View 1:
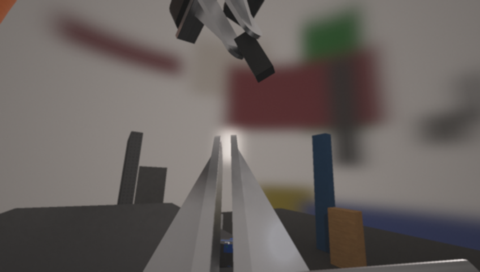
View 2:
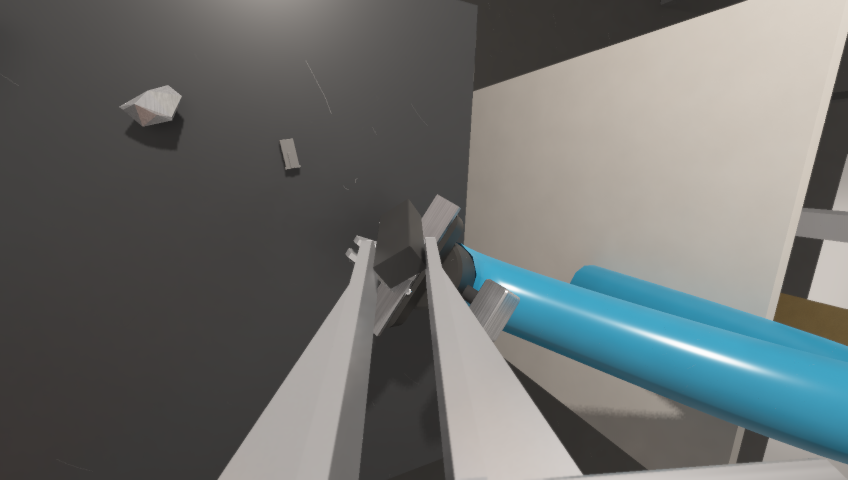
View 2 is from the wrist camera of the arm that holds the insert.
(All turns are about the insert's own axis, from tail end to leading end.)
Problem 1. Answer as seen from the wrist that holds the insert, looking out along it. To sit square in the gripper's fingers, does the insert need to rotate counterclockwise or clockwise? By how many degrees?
clockwise, 31°
